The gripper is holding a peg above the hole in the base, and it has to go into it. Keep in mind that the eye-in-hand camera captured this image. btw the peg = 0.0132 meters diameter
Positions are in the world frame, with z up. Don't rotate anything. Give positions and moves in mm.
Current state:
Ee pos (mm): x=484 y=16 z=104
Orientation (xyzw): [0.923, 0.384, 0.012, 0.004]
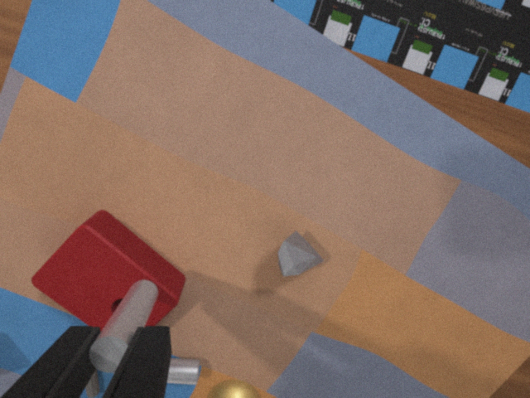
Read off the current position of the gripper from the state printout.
x=484 y=16 z=104

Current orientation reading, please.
[0.923, 0.384, 0.012, 0.004]

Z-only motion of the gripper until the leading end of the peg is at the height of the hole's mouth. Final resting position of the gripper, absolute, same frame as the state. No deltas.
x=484 y=16 z=95
